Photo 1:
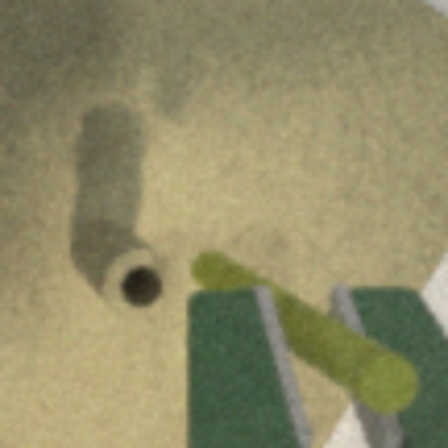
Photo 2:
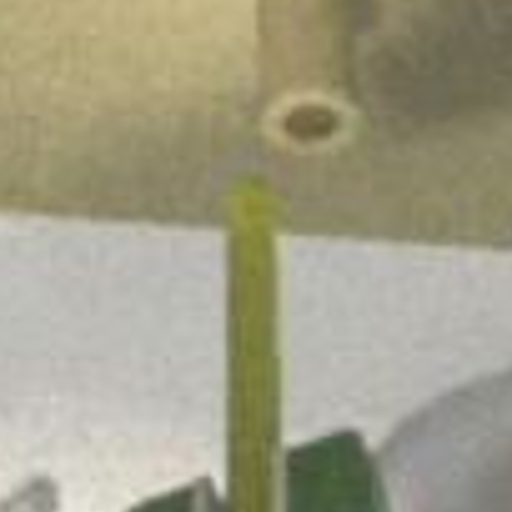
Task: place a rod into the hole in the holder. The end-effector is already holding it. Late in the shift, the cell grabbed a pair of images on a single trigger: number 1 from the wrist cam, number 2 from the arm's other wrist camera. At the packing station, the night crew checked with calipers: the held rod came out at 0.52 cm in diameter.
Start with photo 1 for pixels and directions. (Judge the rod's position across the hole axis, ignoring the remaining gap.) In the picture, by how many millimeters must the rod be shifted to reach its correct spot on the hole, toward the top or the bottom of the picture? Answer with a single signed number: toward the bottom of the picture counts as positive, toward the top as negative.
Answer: +3 mm
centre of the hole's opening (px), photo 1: (141, 286)
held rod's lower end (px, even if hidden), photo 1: (206, 267)
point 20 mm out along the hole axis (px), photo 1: (173, 315)
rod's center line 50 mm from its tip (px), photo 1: (340, 353)
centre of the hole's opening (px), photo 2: (310, 123)
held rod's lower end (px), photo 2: (250, 181)
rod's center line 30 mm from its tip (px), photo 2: (253, 429)
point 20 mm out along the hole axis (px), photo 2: (321, 282)
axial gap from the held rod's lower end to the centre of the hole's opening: 3 mm
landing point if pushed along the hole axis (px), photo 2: (249, 161)
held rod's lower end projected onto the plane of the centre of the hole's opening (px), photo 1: (201, 264)
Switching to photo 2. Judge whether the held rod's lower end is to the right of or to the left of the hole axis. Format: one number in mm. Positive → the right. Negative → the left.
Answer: -6
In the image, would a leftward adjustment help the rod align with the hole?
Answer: No
